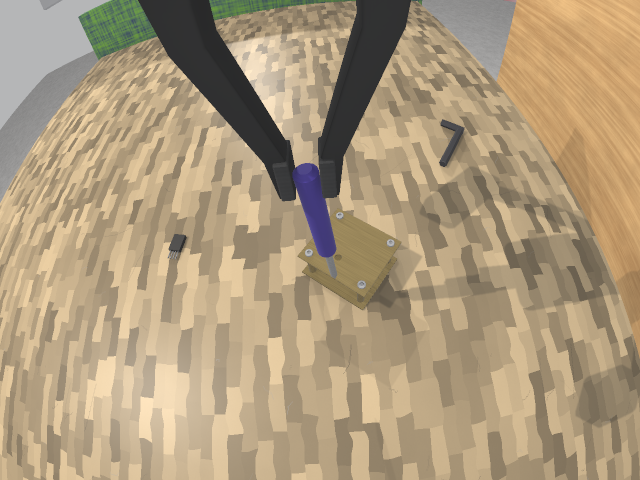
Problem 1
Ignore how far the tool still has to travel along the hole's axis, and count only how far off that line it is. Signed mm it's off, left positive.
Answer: 3.0 mm
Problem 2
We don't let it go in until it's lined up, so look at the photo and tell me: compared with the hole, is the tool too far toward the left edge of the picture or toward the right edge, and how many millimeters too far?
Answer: Toward the left edge, 3.0 mm
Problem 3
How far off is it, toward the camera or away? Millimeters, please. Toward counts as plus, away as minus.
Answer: +19.7 mm
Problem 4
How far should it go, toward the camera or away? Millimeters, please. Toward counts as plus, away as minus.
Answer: -19.7 mm
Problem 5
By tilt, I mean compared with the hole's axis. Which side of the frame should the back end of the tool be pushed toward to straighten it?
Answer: Right
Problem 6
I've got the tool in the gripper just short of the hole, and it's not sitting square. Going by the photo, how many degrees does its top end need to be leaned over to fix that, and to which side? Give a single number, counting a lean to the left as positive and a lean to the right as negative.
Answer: -4°
